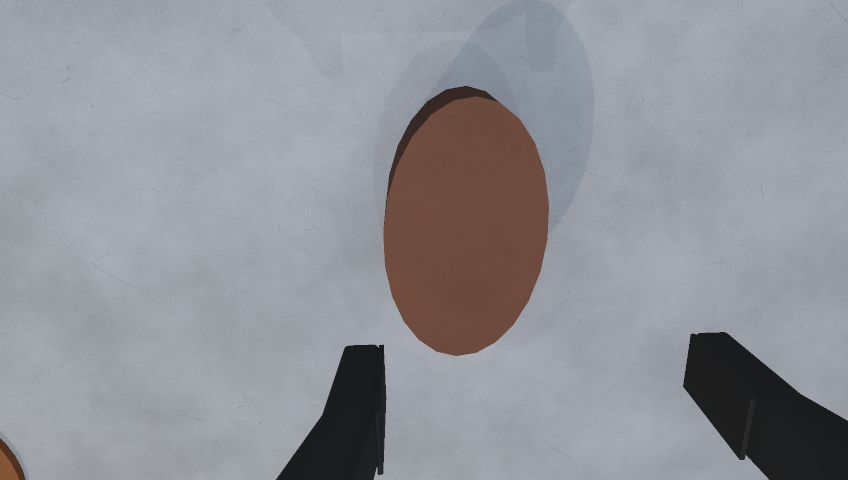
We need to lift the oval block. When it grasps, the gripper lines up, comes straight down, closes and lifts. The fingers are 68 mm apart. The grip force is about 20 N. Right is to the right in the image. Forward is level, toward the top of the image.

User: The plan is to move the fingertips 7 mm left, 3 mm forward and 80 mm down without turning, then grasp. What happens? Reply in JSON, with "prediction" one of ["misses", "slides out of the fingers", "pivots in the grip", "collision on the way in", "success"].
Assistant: {"prediction": "misses"}

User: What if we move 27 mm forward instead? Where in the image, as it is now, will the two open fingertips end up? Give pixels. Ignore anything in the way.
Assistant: [382, 256] and [705, 246]

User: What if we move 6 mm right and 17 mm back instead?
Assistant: [411, 434] and [699, 422]

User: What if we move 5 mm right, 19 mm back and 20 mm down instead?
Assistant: [406, 391] and [659, 381]
